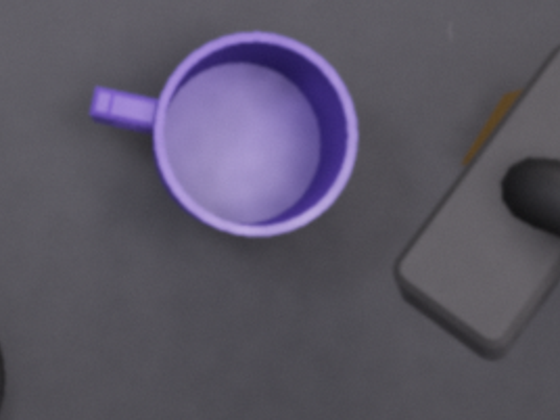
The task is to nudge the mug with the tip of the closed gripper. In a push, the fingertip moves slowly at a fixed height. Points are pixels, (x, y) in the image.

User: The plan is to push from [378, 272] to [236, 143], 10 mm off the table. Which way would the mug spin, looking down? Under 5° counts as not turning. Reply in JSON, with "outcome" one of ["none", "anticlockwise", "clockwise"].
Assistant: {"outcome": "none"}
